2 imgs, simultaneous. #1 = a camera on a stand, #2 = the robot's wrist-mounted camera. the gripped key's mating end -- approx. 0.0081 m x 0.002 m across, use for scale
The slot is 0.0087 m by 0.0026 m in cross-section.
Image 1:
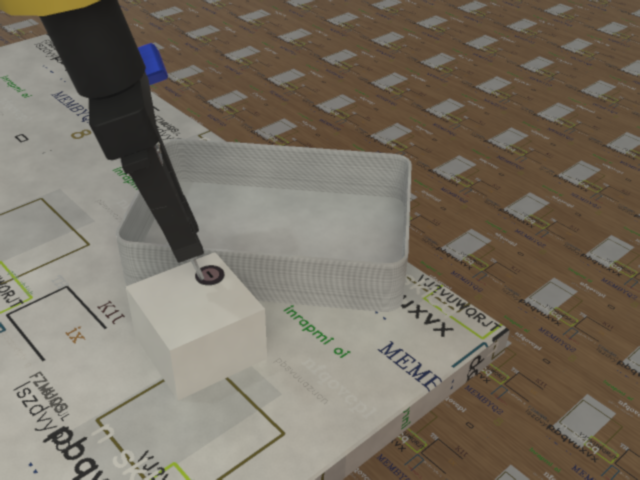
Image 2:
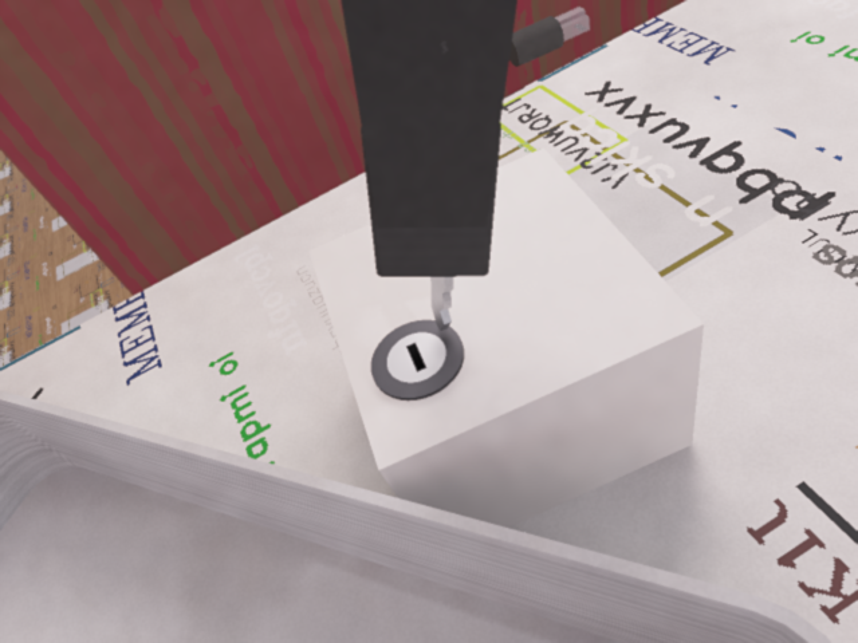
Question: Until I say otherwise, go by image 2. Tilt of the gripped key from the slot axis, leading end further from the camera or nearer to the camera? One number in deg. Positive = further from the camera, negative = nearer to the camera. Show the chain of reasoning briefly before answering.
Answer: Leading end at [441, 326]
10 mm back along its center line: [441, 297]
If it were straight, that would be at [431, 298]
The difference has a component of 2.9 px nearer to the camera
At about 3.24 px/mm, that's 2.9 / 3.24 = 0.9 mm
Its rear end leans asin(0.9 / 10) = 5° that way, so its leading end points further from the camera
So: 5
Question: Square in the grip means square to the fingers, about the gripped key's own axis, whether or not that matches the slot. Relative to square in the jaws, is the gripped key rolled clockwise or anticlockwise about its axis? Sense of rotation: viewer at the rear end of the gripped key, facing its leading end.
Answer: Anticlockwise
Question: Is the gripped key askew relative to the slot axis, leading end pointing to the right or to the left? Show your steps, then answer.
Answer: Leading end at [441, 326]
10 mm back along its center line: [441, 297]
If it were straight, that would be at [431, 298]
The difference has a component of 10.0 px to the right
At about 4.52 px/mm, that's 10.0 / 4.52 = 2.2 mm
Its rear end leans asin(2.2 / 10) = 13° that way, so its leading end points to the left
So: Left
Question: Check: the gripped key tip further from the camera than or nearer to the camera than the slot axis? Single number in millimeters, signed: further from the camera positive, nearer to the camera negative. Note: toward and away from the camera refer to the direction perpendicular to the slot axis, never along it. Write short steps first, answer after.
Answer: Image 2: leading end at [441, 326], slot at [416, 357]
Image 1: leading end at [201, 279], slot at [209, 274]
Let g be the gap along the axis, d the offset away from image 2's camera, and s the offset to the right in image 2
s ≈ 8.3 mm
In image 2 it looks 4.0 mm out along the axis: 0.64 g + 0.76 d - 0.03 s = 4.0
In image 1 it looks -2.8 mm out along the axis: 0.76 g - 0.6 d - 0.25 s = -2.8
Solving: g = 2.1 mm, d = 3.8 mm
So: 3.8
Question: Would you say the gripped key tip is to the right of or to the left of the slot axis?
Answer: Right
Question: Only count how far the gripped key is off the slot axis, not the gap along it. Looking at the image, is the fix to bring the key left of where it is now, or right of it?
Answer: The fix is to bring it left.
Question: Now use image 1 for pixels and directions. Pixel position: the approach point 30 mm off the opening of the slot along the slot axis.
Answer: [206, 243]
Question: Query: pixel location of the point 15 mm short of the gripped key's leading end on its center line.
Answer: [195, 264]
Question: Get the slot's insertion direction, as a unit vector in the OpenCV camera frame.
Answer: [-0.01, 0.78, 0.62]
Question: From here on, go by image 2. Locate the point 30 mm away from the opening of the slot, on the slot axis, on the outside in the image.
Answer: [375, 267]
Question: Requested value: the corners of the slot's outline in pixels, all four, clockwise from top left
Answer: [405, 346], [415, 341], [427, 368], [416, 372]
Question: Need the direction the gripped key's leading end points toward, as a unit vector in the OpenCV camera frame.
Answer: [0.02, 0.63, 0.77]
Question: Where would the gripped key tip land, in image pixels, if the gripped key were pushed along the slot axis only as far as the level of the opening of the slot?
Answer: [444, 331]
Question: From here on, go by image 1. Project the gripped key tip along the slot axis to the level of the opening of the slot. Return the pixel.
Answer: [202, 281]
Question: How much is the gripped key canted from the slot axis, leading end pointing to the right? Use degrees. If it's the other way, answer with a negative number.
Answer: 14
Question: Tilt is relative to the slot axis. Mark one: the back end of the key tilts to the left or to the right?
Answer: left
